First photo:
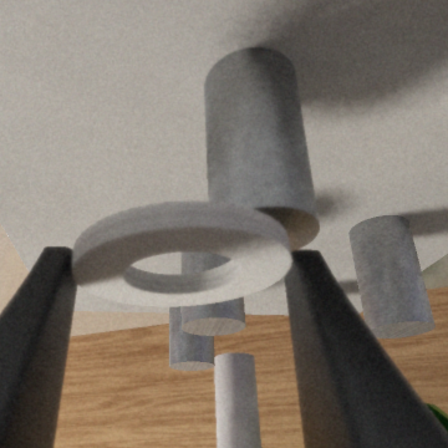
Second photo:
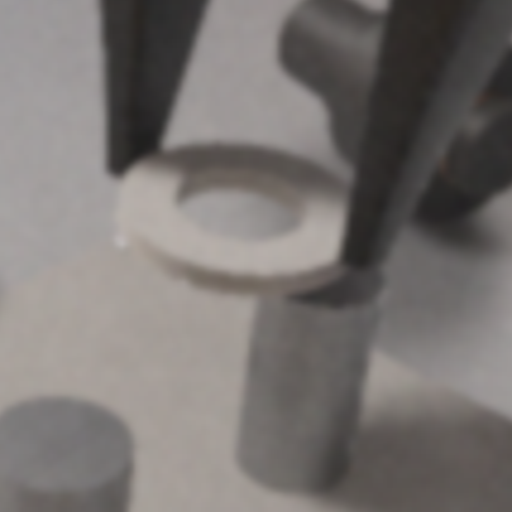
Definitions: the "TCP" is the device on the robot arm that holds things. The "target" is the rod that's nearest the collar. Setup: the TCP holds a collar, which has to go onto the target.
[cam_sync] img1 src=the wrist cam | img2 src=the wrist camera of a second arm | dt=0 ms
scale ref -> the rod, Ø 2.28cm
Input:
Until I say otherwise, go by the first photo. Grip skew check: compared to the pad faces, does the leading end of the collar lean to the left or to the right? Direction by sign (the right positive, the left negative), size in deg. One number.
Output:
-4
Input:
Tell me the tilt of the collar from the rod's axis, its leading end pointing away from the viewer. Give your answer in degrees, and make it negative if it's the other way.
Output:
-3
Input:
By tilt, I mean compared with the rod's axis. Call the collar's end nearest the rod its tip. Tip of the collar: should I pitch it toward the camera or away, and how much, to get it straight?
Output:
Away, 3°
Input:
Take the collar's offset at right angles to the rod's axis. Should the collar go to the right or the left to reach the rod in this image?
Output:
The right
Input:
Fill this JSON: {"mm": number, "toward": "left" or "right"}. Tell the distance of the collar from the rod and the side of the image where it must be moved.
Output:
{"mm": 17.6, "toward": "right"}
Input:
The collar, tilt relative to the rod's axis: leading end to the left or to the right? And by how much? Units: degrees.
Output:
2° left
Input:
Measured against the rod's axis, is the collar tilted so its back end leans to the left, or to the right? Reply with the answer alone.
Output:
Right
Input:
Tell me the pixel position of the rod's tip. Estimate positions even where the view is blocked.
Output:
(263, 235)
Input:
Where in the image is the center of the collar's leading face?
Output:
(181, 253)
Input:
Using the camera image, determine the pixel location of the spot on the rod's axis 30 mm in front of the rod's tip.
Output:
(277, 379)
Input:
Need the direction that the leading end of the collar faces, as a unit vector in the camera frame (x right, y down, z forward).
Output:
[-0.05, -0.93, 0.37]
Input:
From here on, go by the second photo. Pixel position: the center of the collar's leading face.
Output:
(238, 226)
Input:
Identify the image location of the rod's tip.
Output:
(322, 273)
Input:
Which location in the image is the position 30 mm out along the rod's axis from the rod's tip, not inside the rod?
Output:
(348, 118)
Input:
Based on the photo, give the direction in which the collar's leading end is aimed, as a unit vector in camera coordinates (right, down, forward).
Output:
[-0.07, 0.77, 0.63]
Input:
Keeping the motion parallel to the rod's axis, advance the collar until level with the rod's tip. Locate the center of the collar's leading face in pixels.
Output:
(236, 243)
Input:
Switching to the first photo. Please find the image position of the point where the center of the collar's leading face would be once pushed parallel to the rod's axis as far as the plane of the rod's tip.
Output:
(180, 238)
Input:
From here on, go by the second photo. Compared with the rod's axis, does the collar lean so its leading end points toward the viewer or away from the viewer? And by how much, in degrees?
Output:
3° away
